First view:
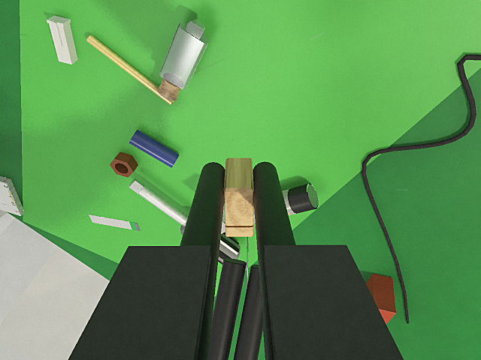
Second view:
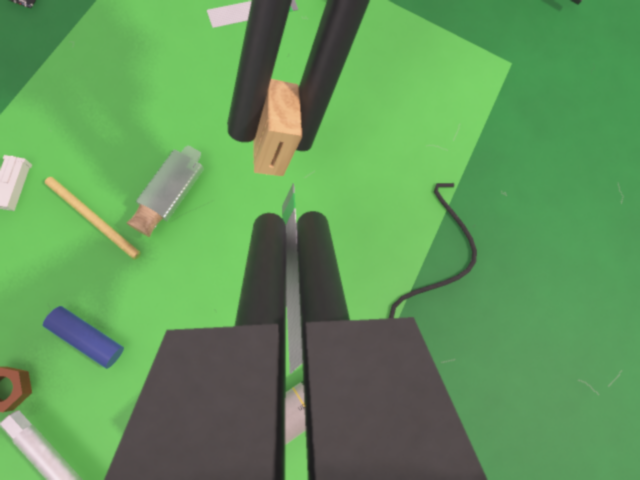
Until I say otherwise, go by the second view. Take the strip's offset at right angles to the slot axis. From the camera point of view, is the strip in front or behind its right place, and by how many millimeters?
Behind, 2 mm
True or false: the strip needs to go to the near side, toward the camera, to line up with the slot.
True
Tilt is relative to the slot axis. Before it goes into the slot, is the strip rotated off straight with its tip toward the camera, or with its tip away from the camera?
It's rotated with its tip away from the camera.
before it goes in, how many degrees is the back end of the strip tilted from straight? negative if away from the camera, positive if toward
+4°
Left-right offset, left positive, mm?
-3 mm
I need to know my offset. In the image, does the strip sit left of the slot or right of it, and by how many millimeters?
Right of it, 3 mm
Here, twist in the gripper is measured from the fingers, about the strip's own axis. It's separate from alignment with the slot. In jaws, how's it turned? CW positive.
+18°
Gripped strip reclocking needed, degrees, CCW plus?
+18°
